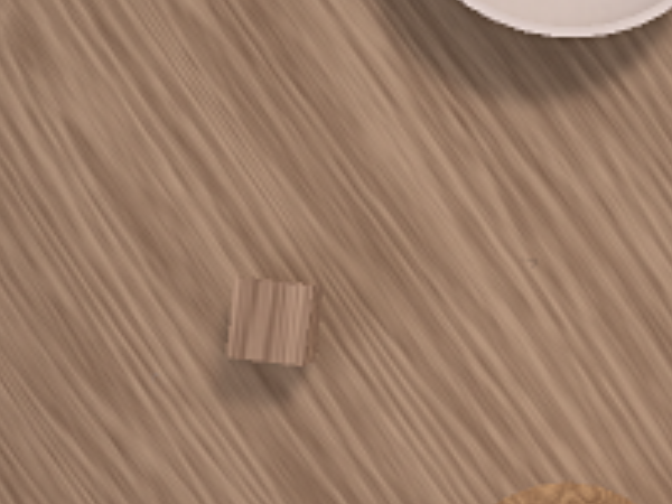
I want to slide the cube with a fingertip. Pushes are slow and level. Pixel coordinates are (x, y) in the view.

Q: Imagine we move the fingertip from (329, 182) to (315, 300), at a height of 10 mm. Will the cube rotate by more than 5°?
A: Yes.
